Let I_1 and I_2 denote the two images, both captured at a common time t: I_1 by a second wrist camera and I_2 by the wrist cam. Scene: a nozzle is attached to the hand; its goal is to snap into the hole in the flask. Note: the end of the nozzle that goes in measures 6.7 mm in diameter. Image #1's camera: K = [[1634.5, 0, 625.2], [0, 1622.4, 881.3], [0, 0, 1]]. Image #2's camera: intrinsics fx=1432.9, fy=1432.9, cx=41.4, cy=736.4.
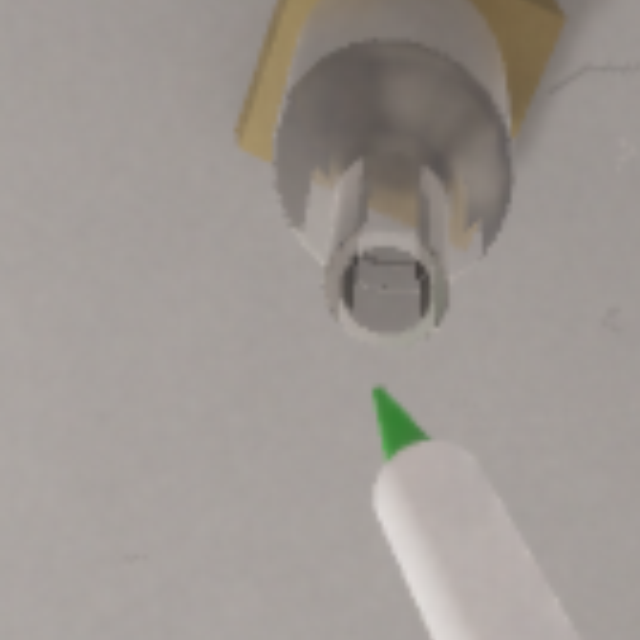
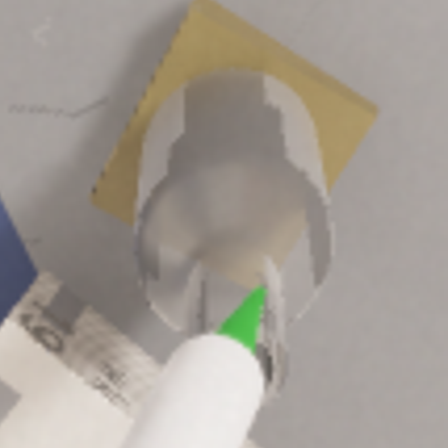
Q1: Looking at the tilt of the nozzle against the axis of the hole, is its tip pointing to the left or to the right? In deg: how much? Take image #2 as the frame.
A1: 13° right
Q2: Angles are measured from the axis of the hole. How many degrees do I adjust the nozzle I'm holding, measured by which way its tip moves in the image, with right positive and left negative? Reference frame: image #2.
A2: -13°
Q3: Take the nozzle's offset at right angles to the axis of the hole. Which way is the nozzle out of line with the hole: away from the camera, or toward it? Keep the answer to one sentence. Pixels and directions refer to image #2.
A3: It is out of line toward the camera.
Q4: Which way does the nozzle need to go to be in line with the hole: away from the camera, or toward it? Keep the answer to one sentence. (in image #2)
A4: It needs to go away from the camera.
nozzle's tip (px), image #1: x=378, y=391
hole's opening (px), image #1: x=386, y=291
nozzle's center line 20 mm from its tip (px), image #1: x=422, y=478
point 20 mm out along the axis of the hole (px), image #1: x=381, y=376
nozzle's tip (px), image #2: x=259, y=291
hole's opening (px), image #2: x=236, y=371
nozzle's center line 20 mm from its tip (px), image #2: x=220, y=368
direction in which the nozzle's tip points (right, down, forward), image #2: [0.31, -0.63, 0.71]
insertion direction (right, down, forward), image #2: [0.09, -0.65, 0.75]
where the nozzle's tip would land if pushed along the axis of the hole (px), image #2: x=259, y=290
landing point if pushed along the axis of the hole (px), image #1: x=378, y=390
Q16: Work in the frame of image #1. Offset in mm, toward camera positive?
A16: -10 mm
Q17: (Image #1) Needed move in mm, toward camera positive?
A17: 10 mm
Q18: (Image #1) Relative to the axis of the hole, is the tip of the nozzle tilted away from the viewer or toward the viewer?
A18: away
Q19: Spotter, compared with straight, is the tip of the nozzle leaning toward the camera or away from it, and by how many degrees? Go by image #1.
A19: Away from the camera, 2°
